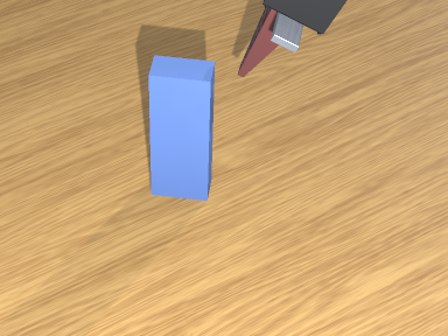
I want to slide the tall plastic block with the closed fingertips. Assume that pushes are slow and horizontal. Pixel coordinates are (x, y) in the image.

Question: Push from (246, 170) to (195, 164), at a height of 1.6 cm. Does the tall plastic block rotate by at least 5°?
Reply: Yes
